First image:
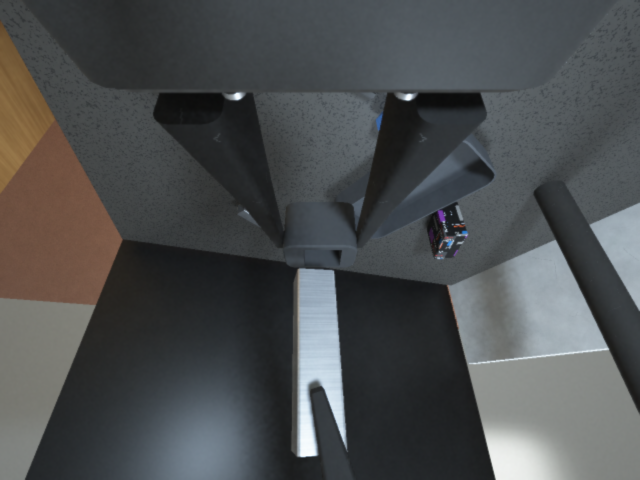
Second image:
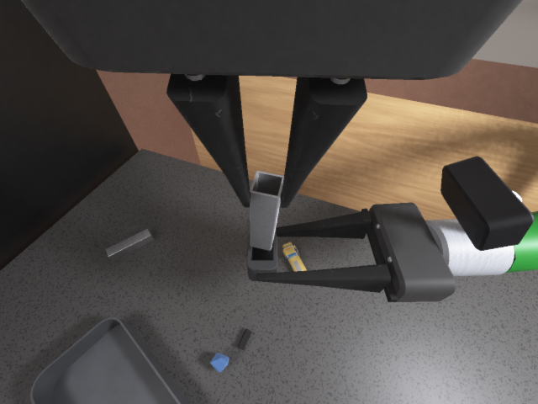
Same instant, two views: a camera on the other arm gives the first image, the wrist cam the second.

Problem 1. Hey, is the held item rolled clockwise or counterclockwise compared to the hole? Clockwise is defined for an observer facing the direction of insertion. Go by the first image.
Clockwise
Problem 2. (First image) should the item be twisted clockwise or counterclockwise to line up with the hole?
counterclockwise
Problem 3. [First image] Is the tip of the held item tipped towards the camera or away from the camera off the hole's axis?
Away
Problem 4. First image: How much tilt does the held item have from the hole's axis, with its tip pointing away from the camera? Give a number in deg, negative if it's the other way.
2
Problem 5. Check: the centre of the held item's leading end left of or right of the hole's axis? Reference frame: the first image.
Left
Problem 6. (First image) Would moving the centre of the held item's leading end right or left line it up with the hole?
Right
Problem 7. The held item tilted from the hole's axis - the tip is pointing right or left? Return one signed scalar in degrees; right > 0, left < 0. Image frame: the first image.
-2
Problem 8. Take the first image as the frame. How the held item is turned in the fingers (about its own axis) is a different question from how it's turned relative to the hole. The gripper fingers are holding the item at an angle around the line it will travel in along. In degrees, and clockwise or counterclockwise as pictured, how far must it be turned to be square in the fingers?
12 degrees, counterclockwise
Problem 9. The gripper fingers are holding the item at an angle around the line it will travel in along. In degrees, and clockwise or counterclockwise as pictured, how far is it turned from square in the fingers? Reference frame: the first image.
12 degrees, clockwise
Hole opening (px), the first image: [322, 258]
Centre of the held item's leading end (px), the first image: [313, 277]
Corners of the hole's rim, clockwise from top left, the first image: [302, 249], [342, 249], [339, 265], [304, 265]
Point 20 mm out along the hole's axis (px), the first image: [322, 291]
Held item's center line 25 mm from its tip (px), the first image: [314, 321]
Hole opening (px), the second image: [262, 249]
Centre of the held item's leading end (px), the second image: [262, 238]
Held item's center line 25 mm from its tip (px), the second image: [263, 225]
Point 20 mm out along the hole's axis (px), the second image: [262, 239]
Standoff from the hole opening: 12 mm
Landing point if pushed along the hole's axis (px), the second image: [262, 245]
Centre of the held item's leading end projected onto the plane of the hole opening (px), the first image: [313, 258]
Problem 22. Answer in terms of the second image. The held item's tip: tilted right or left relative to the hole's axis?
Left
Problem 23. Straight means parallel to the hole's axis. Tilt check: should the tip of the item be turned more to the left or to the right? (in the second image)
right
